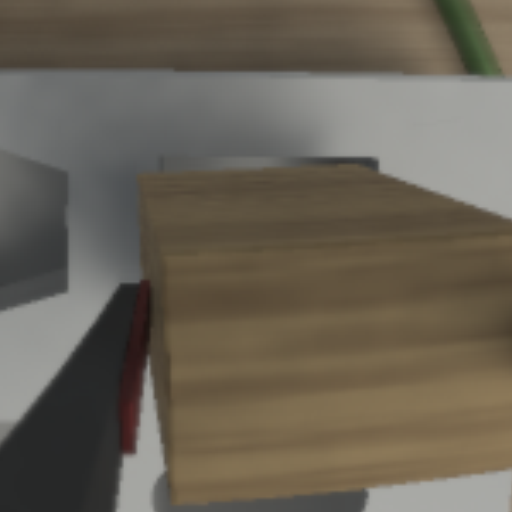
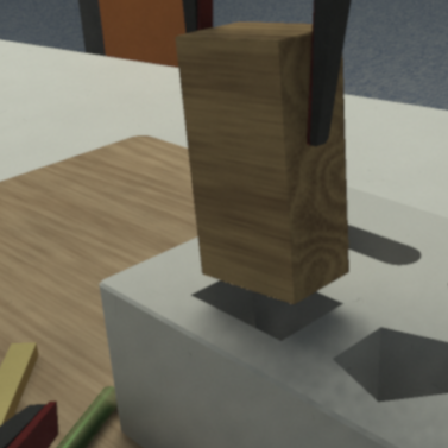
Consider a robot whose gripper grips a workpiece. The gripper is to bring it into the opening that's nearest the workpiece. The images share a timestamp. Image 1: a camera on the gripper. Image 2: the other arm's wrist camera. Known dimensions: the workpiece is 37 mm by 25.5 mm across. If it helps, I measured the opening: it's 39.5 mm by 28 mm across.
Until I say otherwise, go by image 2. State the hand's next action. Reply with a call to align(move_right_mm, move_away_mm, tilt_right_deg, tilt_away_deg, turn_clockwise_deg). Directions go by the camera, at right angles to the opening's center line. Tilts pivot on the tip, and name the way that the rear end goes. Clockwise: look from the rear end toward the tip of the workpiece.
align(-2.9, 2.8, 2, -4, 3)
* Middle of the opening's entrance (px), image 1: (268, 235)
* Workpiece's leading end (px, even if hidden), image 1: (249, 243)
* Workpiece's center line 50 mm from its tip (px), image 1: (312, 316)
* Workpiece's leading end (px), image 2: (274, 274)
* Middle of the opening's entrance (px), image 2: (265, 299)
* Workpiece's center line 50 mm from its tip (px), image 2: (262, 110)
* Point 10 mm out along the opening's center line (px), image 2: (264, 271)
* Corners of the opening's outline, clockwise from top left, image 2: (190, 294), (252, 263), (343, 303), (281, 341)
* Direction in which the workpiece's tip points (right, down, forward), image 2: [0.09, 0.91, 0.41]
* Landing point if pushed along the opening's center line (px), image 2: (275, 303)
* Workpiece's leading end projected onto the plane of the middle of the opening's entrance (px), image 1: (246, 235)
